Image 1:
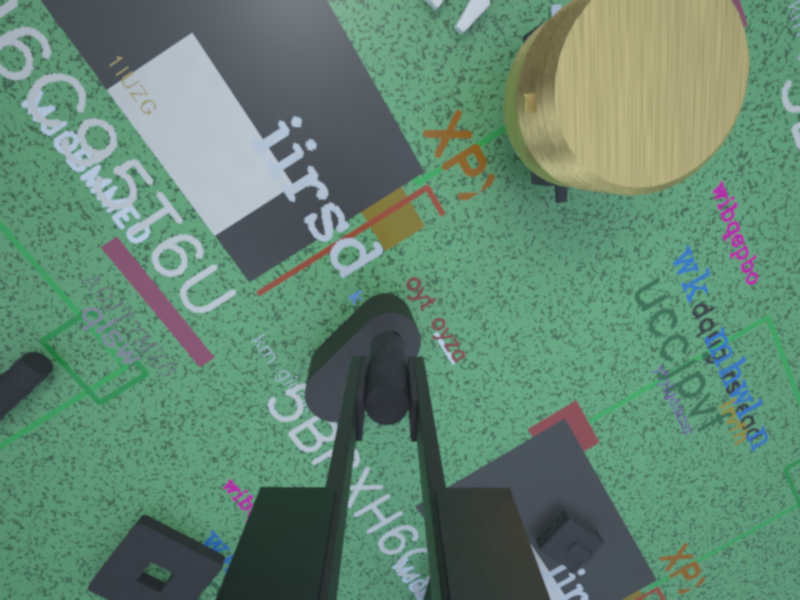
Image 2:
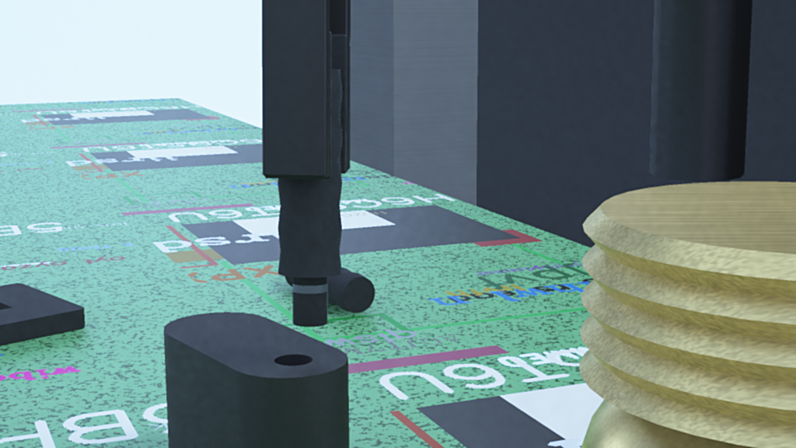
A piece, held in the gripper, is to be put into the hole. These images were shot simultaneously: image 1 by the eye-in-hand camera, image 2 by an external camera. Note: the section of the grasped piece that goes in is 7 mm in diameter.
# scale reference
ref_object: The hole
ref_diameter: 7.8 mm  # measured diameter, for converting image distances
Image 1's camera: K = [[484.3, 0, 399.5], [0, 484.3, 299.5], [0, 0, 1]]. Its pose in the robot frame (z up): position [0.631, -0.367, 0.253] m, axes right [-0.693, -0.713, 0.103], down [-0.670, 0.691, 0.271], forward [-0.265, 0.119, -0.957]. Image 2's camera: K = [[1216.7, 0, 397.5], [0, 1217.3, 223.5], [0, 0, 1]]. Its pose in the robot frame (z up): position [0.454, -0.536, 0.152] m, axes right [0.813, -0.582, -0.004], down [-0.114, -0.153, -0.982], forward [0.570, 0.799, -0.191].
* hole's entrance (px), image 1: (391, 339)
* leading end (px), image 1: (387, 338)
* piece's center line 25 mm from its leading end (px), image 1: (387, 366)
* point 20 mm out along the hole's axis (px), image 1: (396, 360)
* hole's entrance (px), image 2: (293, 359)
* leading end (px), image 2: (310, 323)
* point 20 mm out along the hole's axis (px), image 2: (291, 262)
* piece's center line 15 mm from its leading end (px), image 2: (310, 249)
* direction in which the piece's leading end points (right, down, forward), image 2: [-0.01, 0.99, 0.11]
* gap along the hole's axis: 7.1 mm
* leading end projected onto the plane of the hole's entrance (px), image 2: (310, 357)
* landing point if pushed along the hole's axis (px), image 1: (386, 332)

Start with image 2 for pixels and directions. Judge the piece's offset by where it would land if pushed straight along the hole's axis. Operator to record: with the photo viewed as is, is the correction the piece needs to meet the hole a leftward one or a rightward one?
Leftward

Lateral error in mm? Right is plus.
3.5 mm

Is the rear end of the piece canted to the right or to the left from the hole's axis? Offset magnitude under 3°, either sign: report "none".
none

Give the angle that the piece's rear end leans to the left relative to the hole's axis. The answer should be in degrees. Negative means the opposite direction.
-1

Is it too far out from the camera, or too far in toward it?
Too far out from the camera, 1.0 mm.

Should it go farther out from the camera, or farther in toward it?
Farther in toward the camera, 1.0 mm.

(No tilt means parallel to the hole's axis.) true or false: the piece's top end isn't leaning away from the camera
false

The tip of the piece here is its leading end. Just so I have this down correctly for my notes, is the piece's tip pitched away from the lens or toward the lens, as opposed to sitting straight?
Toward
